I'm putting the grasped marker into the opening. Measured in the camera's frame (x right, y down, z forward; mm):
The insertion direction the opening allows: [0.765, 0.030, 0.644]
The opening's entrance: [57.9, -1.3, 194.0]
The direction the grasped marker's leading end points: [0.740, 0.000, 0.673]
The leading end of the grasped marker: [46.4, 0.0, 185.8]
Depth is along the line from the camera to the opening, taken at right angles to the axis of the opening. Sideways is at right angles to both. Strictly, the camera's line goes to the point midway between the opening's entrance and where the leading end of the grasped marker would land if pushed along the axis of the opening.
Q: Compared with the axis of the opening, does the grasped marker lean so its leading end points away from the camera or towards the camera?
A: Away

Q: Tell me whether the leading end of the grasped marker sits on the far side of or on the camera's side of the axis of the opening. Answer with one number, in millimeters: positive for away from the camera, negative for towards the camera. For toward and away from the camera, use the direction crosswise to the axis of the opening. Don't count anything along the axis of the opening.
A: +1.0

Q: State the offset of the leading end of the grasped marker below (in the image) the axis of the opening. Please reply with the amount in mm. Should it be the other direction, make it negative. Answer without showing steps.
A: +1.8

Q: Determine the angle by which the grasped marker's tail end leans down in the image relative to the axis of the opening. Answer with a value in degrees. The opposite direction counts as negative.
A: +2
